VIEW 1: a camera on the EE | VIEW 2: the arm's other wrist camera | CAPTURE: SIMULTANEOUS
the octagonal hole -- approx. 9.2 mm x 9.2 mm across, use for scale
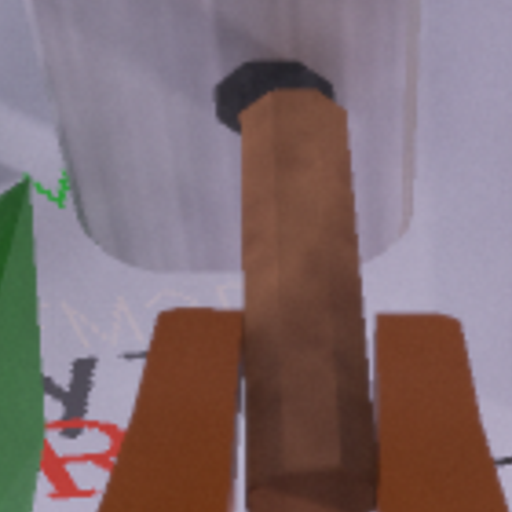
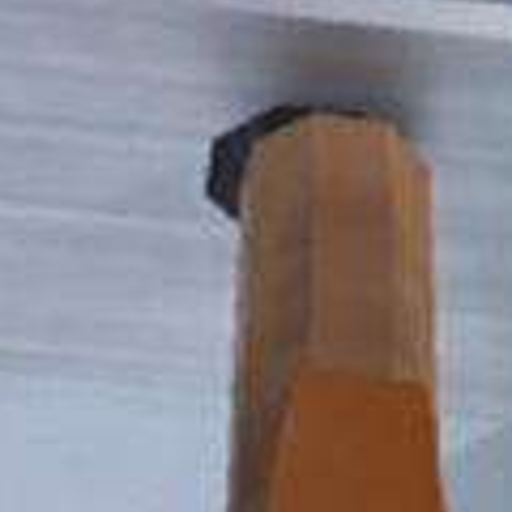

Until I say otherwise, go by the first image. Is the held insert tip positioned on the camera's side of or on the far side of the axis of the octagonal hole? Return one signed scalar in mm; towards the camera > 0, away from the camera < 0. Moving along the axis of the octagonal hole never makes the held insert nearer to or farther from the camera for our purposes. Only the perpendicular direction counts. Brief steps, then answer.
The first image: tip at [293, 124], octagonal hole at [274, 103]
The second image: tip at [334, 178], octagonal hole at [306, 177]
Let g be the gap along the axis, d the offset away from the first image's camera, and s the offset to the right in the first image
s ≈ 1.5 mm
In the first image it looks 1.6 mm out along the axis: 0.73 g + 0.69 d - 0.01 s = 1.6
In the second image it looks 1.3 mm across the axis (right is positive): 0.98 d + 0.17 s = 1.3
Solving: g = 1.2 mm, d = 1.1 mm
So: -1.1

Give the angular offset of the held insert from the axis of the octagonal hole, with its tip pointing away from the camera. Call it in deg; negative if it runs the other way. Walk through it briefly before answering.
If it were straight, the held insert would be seen about 47° from end-on
It's seen about 47° from end-on
Its tail end leans 47 - 47 = 0°
So: 0

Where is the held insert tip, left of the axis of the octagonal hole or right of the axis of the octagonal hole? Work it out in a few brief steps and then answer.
Tip at [293, 124], octagonal hole at [274, 103]
Gap along the axis ≈ 1.2 mm
Pushed straight in, it lands at [293, 112]
Its miss has a component of 19.3 px right
Scale that way ≈ 12.88 px/mm
Offset = 19.3 / 12.88 = 1.5 mm
So: right

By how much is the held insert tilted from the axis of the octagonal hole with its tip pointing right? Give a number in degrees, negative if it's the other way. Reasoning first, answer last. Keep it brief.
Tip at [293, 124]
30 mm back along its center line: [310, 479]
If it were straight, that would be at [287, 480]
The difference has a component of 23.4 px right
At about 16.14 px/mm, that's 23.4 / 16.14 = 1.4 mm
Its tail end leans asin(1.4 / 30) = 3° that way, so its tip points left
So: -3
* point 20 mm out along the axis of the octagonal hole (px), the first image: [267, 319]
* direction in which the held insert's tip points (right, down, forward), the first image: [-0.04, -0.72, 0.69]
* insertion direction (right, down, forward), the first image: [0.01, -0.72, 0.69]
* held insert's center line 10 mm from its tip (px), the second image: [333, 342]
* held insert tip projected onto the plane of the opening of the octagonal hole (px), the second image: [335, 159]

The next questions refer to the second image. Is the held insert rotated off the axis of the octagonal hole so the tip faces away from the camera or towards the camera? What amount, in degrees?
3° away

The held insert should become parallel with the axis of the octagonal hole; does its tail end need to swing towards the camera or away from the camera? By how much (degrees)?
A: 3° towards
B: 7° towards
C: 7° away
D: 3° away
D
